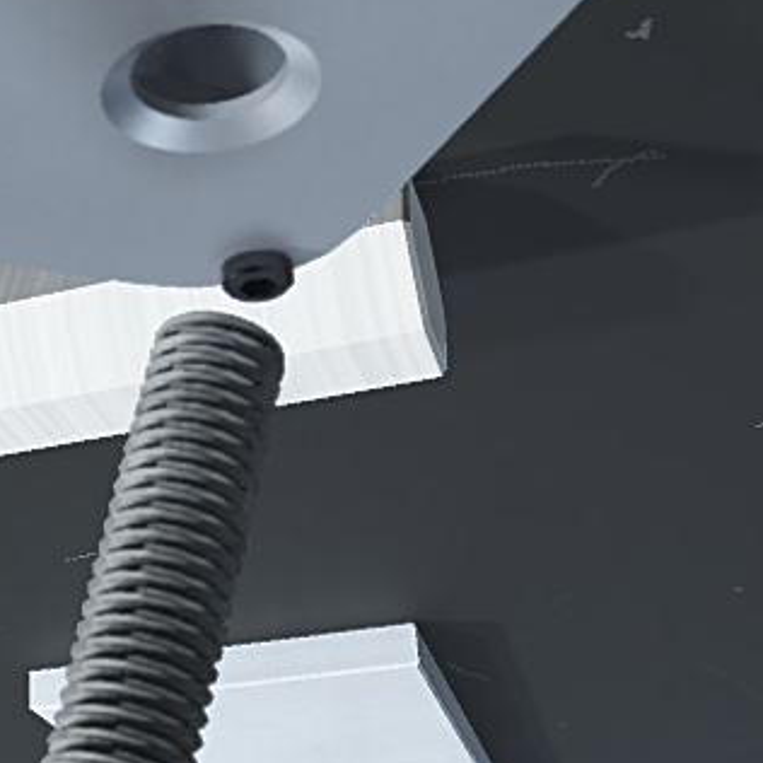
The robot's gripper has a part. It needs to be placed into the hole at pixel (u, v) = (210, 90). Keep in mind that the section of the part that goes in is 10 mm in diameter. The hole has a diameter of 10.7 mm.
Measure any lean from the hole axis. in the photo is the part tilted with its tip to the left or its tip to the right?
right
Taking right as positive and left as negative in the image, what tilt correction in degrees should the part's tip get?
-15°
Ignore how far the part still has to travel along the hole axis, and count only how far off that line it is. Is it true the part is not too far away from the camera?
No
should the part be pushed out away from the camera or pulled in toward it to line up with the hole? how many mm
pulled in toward the camera, 17.9 mm
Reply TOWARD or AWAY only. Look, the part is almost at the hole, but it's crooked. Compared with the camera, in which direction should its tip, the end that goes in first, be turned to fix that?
TOWARD
